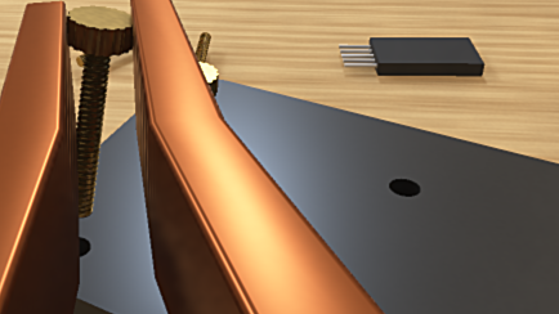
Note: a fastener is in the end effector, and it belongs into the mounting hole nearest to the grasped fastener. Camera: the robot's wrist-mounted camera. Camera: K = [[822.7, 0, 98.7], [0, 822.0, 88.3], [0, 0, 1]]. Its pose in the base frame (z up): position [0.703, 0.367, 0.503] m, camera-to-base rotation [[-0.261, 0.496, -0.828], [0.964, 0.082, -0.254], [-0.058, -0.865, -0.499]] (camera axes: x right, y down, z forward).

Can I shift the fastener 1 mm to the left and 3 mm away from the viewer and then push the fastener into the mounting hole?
No. Swing the fastener's top 10.0 deg to the left and 5.3 deg toward the viewer, pivoting on its tip. Then make that move, and push it straight in.
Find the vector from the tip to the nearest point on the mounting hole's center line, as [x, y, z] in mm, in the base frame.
[-2.9, -2.0, 0.0]
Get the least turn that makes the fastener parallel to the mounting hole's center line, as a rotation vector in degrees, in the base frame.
[8, 8, 0]
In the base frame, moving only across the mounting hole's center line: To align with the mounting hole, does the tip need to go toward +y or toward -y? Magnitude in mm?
2 mm -y
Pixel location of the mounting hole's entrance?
(75, 247)
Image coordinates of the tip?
(79, 211)
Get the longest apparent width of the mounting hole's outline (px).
32
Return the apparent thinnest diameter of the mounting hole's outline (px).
21
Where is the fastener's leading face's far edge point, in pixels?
(78, 204)
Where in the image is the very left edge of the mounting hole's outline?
(59, 248)
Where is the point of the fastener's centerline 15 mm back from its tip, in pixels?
(93, 93)
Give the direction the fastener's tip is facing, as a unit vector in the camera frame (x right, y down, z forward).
[-0.11, 0.91, 0.40]
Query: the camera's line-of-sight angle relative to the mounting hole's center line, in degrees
49.3
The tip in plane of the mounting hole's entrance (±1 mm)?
no
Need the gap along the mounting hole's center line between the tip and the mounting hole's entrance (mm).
8
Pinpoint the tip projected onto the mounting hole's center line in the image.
(70, 194)
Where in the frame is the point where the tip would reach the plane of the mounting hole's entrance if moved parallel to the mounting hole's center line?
(84, 265)
